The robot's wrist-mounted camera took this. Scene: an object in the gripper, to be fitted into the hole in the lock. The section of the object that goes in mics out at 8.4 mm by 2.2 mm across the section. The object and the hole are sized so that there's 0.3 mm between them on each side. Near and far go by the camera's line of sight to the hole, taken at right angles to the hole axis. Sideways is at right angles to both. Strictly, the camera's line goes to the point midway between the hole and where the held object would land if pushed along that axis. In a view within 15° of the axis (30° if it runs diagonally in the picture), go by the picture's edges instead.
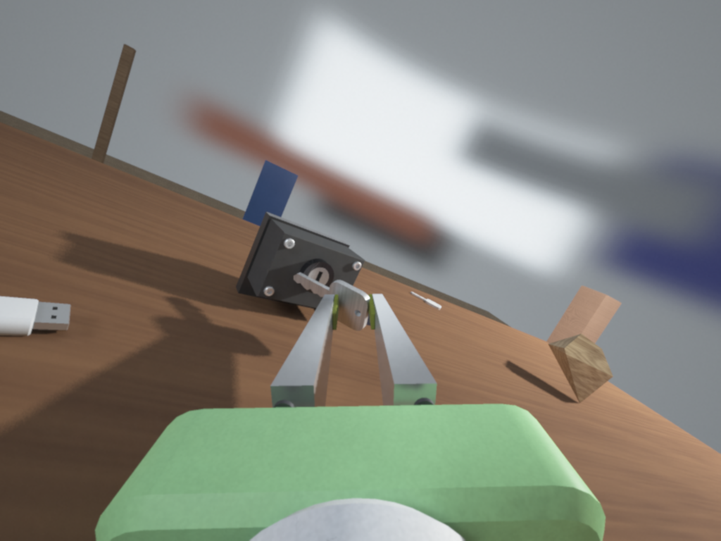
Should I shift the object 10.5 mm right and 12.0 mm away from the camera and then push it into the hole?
No. Tilt the object's rear end 18 degrees left and 25 degrees towards the camera, pivoting on its tip. Twist it 26 degrees clockwise, as seen from its rear end. Then make that move, and push it straight in.
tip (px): (294, 276)
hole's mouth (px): (318, 277)
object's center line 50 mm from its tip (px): (363, 314)
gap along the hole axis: 0.9 mm
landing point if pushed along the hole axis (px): (294, 276)
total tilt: 30 degrees
